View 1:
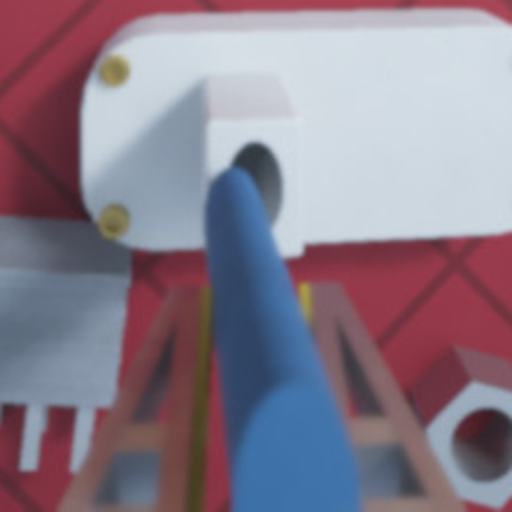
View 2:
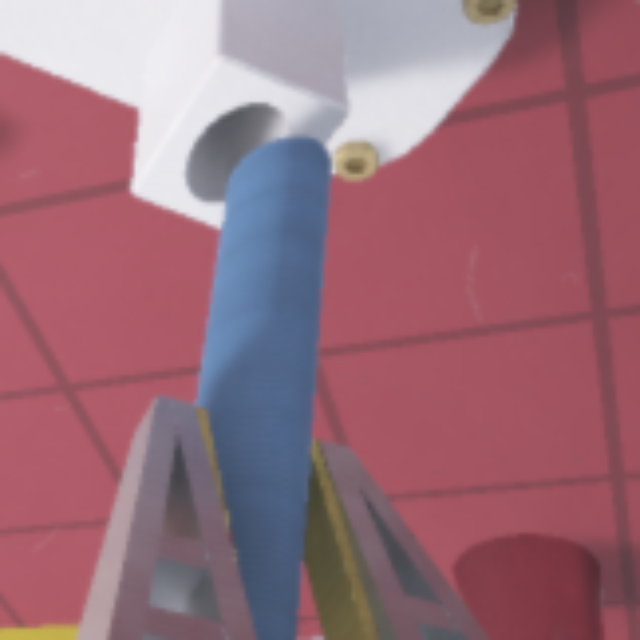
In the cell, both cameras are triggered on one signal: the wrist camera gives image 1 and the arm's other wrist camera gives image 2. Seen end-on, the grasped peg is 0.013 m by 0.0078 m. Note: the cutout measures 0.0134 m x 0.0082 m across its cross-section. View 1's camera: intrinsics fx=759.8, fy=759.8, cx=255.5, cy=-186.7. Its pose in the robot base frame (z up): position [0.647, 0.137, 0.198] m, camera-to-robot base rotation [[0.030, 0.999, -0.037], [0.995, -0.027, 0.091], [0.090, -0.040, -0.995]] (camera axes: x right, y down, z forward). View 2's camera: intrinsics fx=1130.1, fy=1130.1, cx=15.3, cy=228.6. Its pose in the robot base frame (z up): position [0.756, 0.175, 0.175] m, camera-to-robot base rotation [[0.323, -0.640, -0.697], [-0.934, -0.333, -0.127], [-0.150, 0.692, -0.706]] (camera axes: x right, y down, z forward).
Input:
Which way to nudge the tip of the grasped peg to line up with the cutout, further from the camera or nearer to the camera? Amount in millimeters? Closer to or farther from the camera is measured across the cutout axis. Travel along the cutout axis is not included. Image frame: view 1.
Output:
1.5 mm nearer
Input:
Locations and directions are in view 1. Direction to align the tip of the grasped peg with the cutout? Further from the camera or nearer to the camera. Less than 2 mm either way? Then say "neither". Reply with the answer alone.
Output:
neither
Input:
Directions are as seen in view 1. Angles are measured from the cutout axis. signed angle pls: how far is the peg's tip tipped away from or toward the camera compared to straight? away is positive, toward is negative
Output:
+9°
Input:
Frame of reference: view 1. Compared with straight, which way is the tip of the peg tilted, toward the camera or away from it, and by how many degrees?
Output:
Away from the camera, 9°
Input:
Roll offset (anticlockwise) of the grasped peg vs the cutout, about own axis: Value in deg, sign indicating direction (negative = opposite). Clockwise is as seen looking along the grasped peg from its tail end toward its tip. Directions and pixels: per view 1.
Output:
1
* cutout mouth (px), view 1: (254, 190)
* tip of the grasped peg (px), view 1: (232, 220)
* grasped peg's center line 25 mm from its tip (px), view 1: (250, 299)
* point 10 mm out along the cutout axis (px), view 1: (261, 227)
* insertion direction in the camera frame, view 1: [-0.09, 0.04, 1.00]
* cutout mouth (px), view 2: (235, 155)
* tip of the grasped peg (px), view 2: (277, 180)
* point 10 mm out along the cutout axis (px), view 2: (234, 229)
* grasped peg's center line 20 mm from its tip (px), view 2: (256, 370)
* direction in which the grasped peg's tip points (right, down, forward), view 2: [0.22, -0.78, 0.58]
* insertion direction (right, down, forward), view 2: [0.15, -0.69, 0.71]
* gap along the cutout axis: 3.8 mm
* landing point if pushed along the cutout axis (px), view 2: (277, 153)
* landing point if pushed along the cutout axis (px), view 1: (231, 206)
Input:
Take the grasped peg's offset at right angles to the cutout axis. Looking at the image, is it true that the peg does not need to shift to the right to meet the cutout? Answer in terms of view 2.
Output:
Yes
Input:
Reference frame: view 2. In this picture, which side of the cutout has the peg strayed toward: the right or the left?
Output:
It has strayed toward the right.
